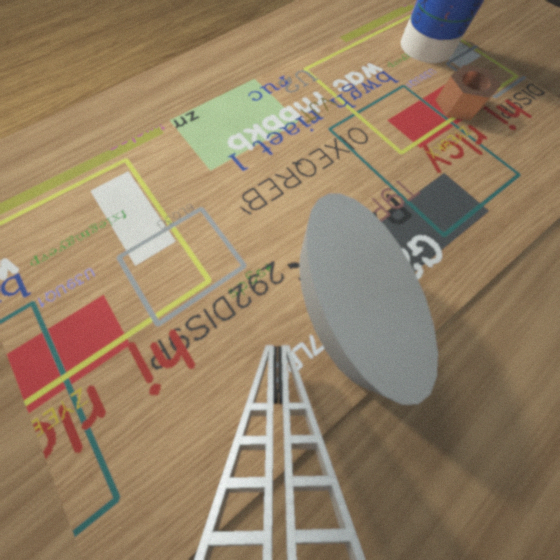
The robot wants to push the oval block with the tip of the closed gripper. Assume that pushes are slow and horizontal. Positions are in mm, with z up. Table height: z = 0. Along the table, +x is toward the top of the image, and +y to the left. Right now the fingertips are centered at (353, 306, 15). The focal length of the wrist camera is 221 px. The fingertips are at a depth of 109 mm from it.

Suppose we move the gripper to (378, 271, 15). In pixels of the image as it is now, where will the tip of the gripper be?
(345, 298)

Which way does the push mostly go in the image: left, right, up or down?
right

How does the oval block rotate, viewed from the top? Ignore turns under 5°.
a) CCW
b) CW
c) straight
c

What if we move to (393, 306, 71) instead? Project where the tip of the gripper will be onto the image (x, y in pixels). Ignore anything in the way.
(278, 211)

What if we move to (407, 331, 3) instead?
(237, 257)
